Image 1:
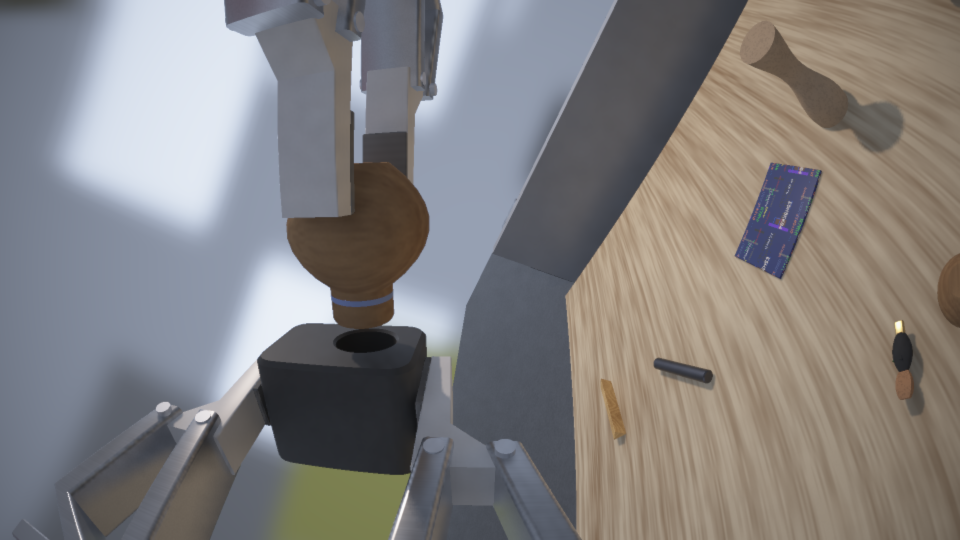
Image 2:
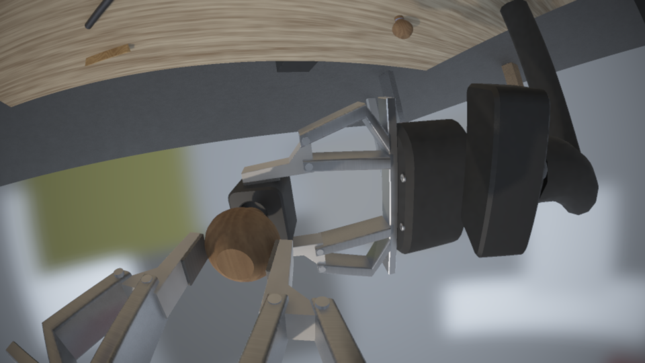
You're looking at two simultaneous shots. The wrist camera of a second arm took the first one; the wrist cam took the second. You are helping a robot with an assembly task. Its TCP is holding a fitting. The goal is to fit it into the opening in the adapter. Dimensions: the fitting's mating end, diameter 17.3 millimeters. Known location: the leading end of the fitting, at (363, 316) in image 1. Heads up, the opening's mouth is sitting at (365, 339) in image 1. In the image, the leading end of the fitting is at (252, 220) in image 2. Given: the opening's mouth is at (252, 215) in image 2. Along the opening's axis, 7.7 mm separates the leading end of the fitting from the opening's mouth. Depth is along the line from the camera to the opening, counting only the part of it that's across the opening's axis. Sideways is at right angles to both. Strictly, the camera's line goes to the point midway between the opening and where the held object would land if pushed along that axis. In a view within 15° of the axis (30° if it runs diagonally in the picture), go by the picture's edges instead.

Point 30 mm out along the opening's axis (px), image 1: (359, 236)
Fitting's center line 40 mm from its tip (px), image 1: (356, 170)
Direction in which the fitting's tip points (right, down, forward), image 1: [-0.02, 0.96, 0.27]
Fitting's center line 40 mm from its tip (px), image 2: (235, 262)
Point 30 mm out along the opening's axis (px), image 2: (237, 243)
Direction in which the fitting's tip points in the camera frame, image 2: [-0.04, -0.33, 0.94]
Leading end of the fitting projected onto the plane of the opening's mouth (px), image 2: (255, 214)
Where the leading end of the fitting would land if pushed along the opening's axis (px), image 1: (366, 342)

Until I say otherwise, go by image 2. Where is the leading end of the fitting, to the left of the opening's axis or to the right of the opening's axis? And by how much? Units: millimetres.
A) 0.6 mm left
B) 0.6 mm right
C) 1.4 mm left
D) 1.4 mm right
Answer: D

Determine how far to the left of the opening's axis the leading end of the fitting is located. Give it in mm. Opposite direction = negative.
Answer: -1.4

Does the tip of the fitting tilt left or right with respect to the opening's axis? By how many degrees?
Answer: Left, 3°

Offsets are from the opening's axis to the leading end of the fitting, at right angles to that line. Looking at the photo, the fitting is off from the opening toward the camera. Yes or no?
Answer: Yes

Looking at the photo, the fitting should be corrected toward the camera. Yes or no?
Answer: No

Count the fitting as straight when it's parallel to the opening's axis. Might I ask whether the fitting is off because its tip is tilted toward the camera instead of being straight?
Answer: No

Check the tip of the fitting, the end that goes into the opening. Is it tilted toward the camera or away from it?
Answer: Away from it

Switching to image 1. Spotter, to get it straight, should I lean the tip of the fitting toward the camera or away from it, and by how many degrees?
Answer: Toward the camera, 4°

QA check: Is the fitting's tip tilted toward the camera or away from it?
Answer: The tip is tilted 4° away from the camera.
